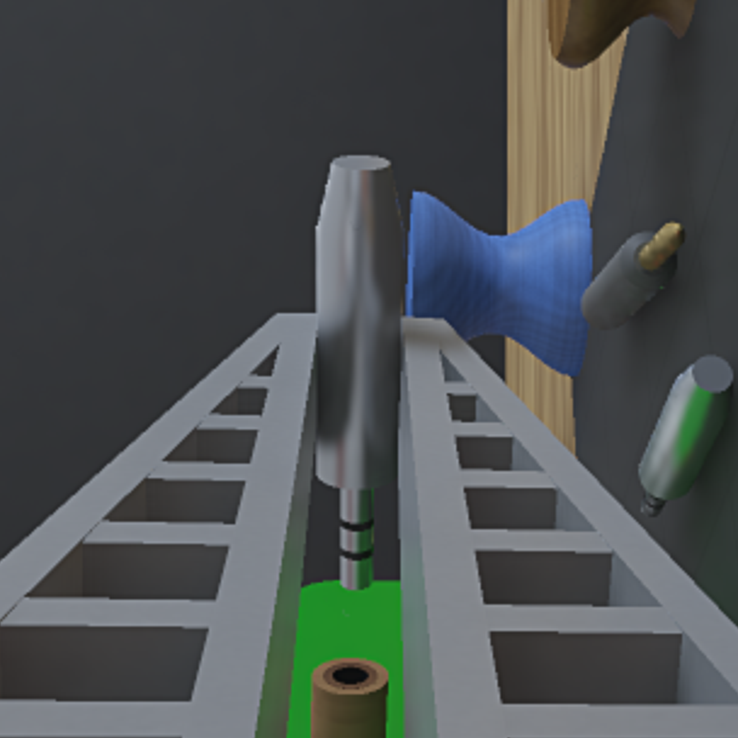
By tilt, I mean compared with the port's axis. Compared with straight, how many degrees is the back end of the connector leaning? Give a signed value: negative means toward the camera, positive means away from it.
-5°
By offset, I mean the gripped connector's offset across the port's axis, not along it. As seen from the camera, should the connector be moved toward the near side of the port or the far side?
far
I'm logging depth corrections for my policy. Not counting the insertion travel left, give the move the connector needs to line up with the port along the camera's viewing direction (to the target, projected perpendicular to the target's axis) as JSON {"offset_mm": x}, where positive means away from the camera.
{"offset_mm": 1}
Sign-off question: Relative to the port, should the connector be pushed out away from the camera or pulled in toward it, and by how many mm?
Out away from the camera, 1 mm
